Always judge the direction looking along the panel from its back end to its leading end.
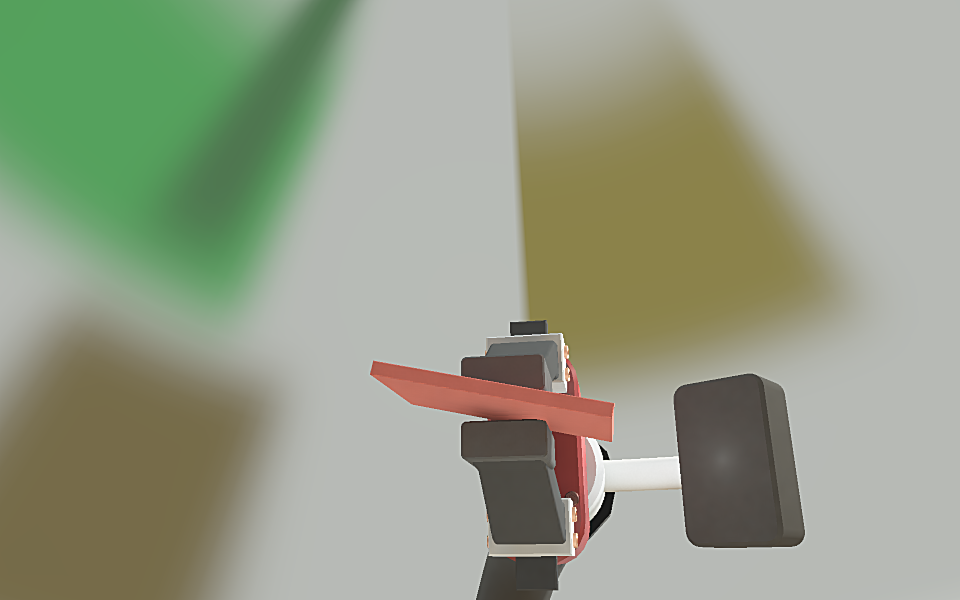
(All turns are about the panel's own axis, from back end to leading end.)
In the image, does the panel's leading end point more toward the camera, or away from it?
toward

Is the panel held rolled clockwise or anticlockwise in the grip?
anticlockwise
